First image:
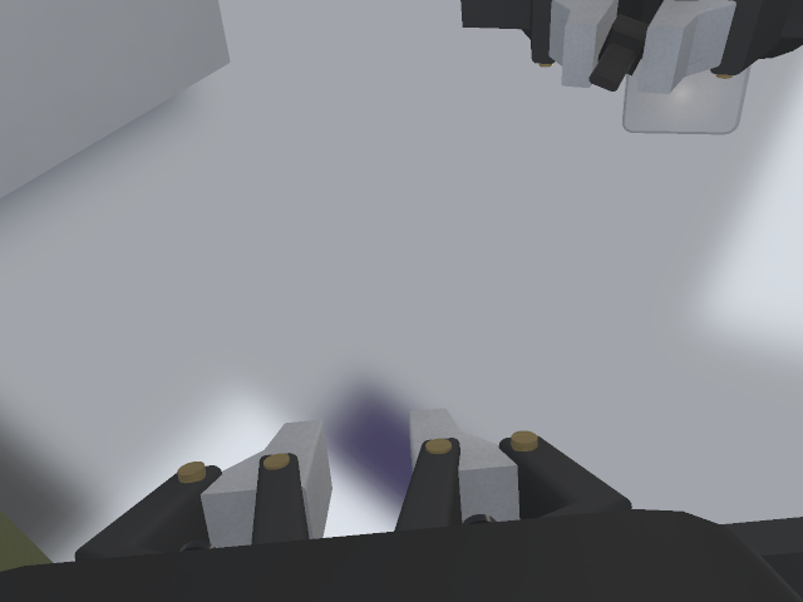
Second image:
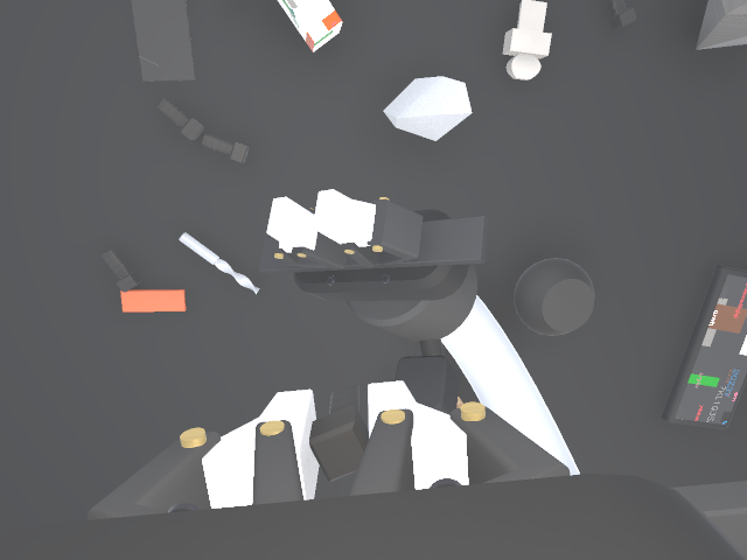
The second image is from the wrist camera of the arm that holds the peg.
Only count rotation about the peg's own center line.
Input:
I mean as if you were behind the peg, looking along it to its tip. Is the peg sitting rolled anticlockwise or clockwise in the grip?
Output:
anticlockwise
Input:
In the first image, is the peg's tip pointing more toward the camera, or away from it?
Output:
toward
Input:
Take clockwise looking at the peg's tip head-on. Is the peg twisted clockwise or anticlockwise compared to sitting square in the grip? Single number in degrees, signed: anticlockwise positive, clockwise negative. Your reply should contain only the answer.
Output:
-18.4
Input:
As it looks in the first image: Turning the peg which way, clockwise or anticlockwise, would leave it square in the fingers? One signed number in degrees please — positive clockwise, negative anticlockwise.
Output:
-18.4
